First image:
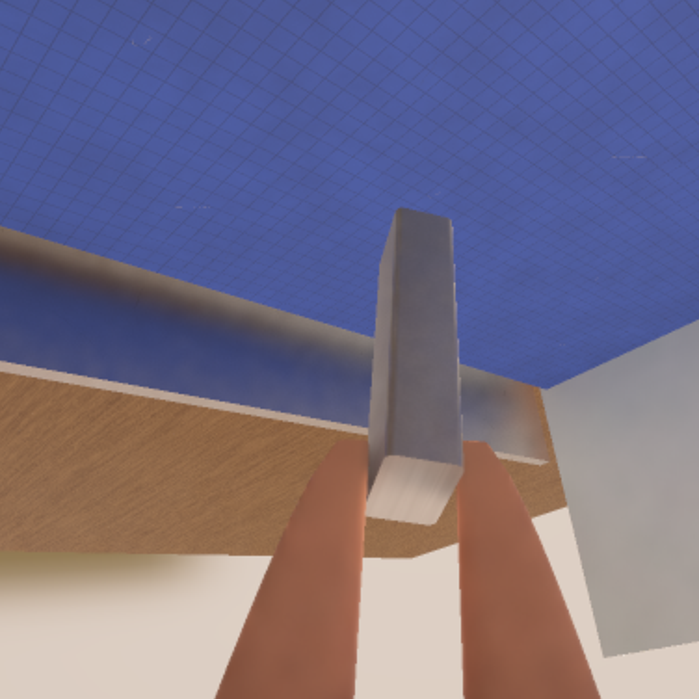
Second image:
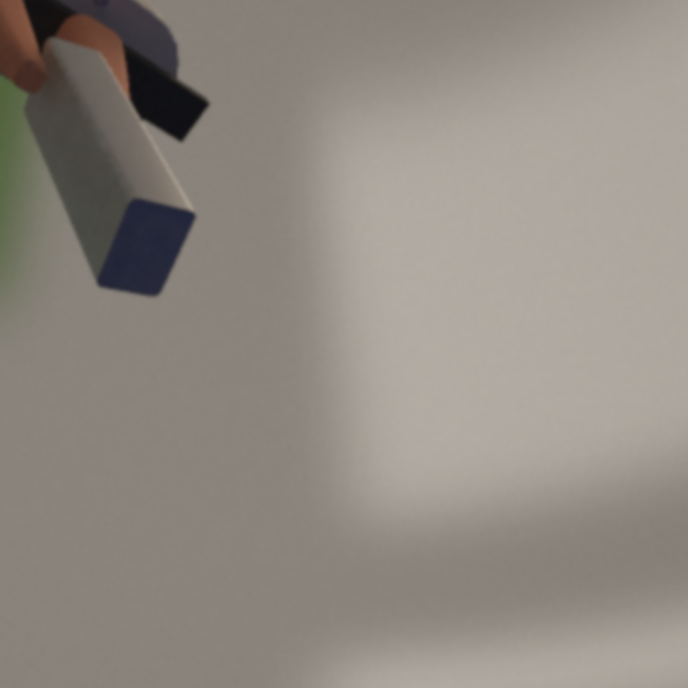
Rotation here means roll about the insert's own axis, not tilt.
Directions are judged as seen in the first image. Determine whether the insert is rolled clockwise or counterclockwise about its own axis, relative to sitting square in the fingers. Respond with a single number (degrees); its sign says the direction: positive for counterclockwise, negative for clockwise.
-14.3
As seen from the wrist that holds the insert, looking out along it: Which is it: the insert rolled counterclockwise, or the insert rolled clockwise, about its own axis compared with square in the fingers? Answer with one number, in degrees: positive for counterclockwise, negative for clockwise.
-14.3
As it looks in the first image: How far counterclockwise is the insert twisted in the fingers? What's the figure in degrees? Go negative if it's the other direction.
-14.3
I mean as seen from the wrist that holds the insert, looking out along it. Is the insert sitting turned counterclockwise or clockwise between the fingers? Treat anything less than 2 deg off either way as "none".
clockwise
